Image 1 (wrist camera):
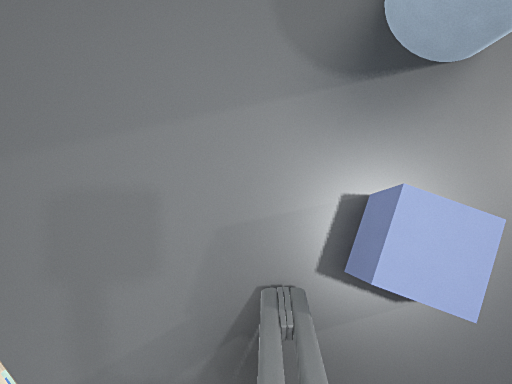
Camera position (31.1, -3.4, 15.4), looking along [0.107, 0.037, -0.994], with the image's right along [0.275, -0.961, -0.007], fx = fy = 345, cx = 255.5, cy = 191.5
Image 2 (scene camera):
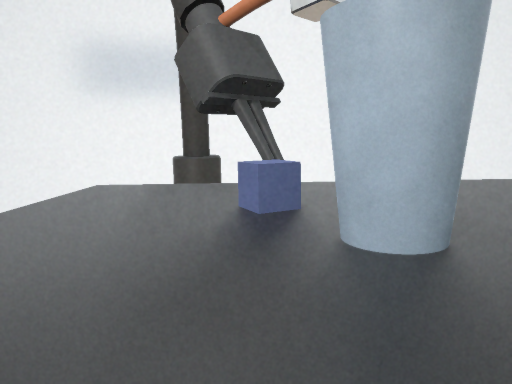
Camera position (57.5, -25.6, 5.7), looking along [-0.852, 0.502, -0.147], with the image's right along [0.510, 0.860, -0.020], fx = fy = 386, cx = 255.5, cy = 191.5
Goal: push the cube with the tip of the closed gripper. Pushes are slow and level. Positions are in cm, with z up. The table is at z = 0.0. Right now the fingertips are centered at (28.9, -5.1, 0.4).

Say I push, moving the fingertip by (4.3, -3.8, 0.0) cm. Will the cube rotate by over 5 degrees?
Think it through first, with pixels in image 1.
The push goes from (282, 293) to (394, 219).
In image 1, it goes mostly right.
The center of mass is at (415, 248). Projected to the push's height, it's at (400, 247).
The push's line passes above the center of mass.
Pushing right, above the center of mass, turns it clockwise.
Answer: Yes
